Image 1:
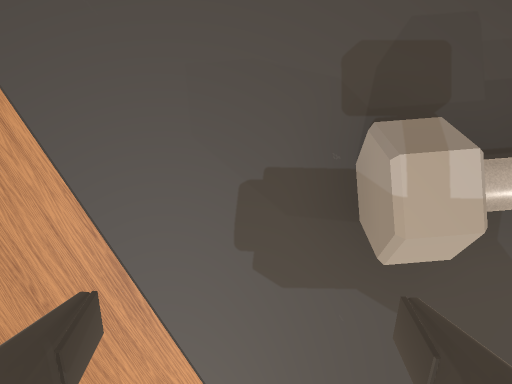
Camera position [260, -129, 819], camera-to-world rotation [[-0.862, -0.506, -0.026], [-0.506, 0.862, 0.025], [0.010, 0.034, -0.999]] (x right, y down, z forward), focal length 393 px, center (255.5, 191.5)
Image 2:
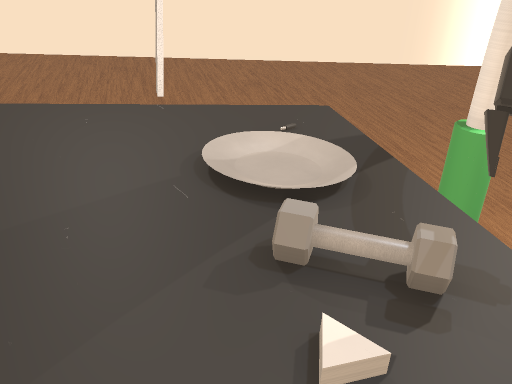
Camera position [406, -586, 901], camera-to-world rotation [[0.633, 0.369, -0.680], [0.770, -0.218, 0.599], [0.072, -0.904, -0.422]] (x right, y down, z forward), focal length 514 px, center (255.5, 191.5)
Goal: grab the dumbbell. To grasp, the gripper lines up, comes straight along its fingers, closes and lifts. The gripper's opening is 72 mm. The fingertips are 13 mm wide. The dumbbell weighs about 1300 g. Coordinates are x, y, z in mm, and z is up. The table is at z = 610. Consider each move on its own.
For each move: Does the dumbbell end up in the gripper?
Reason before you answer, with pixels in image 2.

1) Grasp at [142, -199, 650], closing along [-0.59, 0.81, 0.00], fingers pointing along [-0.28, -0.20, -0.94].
Open fingertips: [366, 255] and [370, 221]
Their height above the table: 40 mm
Way in: clear.
The fingers overlap it by 3 mm from their tips.
They meet a corner or a slope.
That's too steep for friction to hold.
Answer: No

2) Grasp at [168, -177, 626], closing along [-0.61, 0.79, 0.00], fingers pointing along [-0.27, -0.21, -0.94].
Open fingertips: [399, 281] and [397, 244]
Their height above the table: 16 mm
Way in: clear.
The fingers overlap it by 46 mm from their tips.
They meet a corner or a slope.
That's too steep for friction to hold.
Answer: No
